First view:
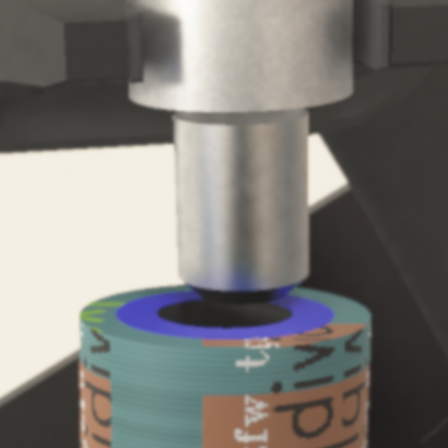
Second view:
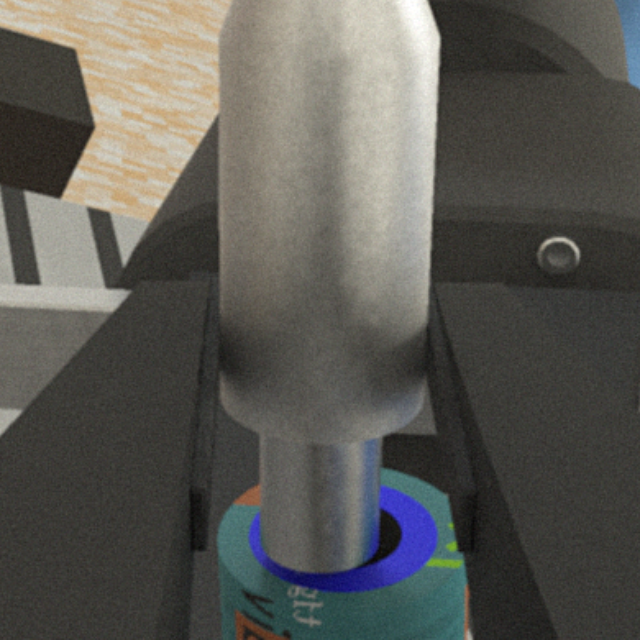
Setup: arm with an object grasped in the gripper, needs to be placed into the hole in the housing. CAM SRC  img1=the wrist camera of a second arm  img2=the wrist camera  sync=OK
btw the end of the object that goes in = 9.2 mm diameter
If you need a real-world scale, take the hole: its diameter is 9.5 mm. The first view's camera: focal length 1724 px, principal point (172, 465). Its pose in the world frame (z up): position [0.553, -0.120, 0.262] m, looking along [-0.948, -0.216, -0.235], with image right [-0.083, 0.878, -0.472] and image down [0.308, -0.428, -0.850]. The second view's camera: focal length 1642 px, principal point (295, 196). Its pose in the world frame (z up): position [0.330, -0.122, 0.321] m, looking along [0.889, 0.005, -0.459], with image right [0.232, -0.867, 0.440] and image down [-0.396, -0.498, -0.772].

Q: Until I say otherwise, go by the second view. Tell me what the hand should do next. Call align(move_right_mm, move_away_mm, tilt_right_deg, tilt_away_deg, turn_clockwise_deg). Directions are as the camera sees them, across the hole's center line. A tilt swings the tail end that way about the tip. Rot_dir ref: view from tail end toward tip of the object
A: align(1.9, 3.6, -2, -3, 0)
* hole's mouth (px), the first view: (224, 313)
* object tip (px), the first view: (243, 292)
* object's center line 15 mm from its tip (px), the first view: (240, 78)
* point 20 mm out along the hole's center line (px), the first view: (227, 14)
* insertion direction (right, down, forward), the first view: [0.00, 0.95, 0.31]
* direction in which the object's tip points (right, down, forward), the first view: [0.03, 0.93, 0.36]
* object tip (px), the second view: (318, 554)
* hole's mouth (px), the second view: (343, 533)
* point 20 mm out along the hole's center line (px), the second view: (340, 311)
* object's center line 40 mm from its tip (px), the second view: (328, 58)
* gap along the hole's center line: 0.7 mm
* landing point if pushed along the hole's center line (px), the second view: (318, 561)
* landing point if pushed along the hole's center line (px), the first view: (243, 301)
